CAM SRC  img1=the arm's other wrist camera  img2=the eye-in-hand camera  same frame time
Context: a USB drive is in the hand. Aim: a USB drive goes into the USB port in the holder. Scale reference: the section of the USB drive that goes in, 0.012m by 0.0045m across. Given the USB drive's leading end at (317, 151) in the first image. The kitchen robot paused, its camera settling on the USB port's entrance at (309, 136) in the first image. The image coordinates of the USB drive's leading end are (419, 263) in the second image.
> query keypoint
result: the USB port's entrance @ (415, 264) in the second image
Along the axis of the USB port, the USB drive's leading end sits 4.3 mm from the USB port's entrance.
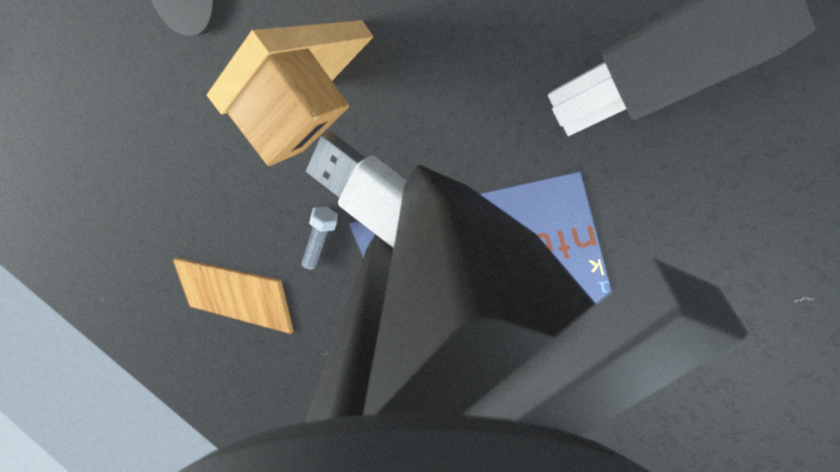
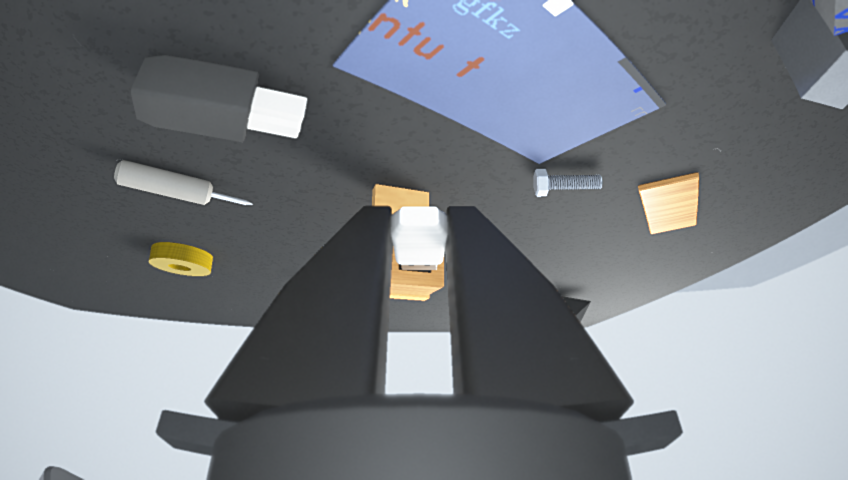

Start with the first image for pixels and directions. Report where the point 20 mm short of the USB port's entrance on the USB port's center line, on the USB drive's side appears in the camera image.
(356, 200)
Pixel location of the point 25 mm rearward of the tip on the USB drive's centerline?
(395, 210)
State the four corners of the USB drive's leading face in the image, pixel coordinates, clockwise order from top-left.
(320, 134), (330, 130), (315, 166), (305, 171)
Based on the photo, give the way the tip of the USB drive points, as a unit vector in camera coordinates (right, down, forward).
[-0.79, -0.61, 0.06]
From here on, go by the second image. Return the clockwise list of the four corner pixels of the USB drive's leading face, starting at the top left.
(402, 257), (436, 257), (436, 270), (401, 269)
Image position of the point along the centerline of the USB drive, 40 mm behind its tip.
(419, 218)
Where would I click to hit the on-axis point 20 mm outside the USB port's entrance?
(436, 248)
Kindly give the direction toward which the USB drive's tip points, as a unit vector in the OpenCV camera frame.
[-0.01, 0.34, 0.94]
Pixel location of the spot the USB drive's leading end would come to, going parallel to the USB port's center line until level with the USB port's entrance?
(415, 266)
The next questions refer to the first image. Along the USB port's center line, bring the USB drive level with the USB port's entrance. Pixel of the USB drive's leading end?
(307, 137)
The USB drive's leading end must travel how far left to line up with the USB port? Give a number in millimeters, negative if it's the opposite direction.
-0.5
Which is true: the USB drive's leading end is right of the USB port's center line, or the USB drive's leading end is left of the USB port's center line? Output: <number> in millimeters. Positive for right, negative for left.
-0.5
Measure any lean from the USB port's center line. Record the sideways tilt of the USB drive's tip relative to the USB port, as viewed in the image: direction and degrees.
Left, 16°
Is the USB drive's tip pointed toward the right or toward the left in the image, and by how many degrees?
Toward the left, 16°
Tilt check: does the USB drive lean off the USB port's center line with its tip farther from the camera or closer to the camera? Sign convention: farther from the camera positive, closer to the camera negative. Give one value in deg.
+12
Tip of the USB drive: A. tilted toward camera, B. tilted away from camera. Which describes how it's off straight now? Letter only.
B
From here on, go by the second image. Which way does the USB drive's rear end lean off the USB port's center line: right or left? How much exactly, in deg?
left, 20°
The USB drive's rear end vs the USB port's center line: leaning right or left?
left
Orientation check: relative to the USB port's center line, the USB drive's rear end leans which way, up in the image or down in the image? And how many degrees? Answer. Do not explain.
up, 1°
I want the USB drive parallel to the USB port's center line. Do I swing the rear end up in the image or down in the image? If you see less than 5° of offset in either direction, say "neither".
neither
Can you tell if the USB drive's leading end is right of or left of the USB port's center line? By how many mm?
0.0 mm
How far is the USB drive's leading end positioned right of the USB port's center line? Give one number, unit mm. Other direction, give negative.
0.0
